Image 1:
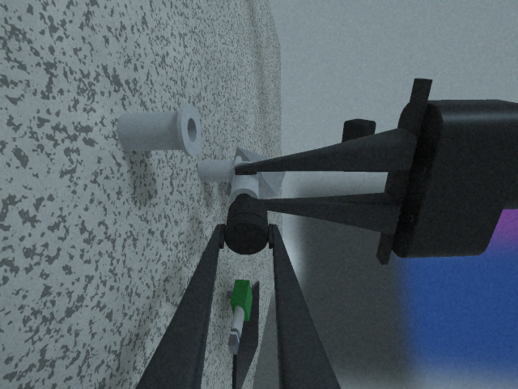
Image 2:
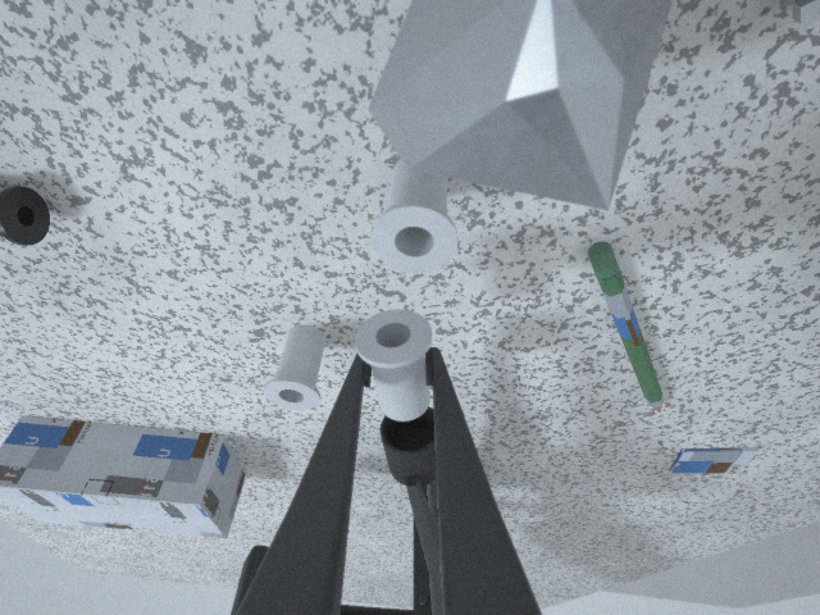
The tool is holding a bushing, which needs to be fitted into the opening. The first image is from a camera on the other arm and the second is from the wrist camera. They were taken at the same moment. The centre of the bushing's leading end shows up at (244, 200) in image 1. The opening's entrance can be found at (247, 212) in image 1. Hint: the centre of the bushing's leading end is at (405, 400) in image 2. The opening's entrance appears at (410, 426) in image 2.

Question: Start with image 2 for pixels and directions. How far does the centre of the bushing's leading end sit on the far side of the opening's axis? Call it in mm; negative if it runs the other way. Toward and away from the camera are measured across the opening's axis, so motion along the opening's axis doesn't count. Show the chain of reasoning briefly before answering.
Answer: Image 2: tip at (405, 400), opening at (410, 426)
Image 1: tip at (244, 200), opening at (247, 212)
Let g be the gap along the axis, d the offset away from image 2's camera, and s the offset to the right in image 2
s ≈ -0.2 mm
In image 2 it looks 9.4 mm out along the axis: 0.58 g + 0.82 d = 9.4
In image 1 it looks -2.8 mm across the axis (right is positive): -1.0 d - 0.09 s = -2.8
Solving: g = 12.2 mm, d = 2.8 mm
So: +2.8

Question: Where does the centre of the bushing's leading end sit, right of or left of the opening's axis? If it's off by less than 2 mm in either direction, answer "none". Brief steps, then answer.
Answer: Tip at (405, 400), opening at (410, 426)
Gap along the axis ≈ 12.2 mm
Pushed straight in, it lands at (408, 420)
Its miss has a component of 0.4 px left
Scale that way ≈ 2.68 px/mm
Offset = 0.4 / 2.68 = 0.1 mm
So: none
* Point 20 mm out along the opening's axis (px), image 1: (248, 195)
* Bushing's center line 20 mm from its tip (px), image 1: (245, 185)
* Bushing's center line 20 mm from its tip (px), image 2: (398, 362)
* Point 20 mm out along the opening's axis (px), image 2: (404, 392)
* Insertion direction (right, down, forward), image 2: [0.11, 0.75, 0.65]
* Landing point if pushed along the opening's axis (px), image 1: (243, 212)

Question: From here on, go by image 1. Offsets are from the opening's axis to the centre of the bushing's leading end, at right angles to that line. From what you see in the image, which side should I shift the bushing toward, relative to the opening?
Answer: The right

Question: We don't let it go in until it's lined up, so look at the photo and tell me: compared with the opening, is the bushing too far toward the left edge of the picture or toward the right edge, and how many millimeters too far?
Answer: Toward the left edge, 2.8 mm

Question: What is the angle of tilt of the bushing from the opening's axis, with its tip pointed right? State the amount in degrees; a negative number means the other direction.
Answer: 0
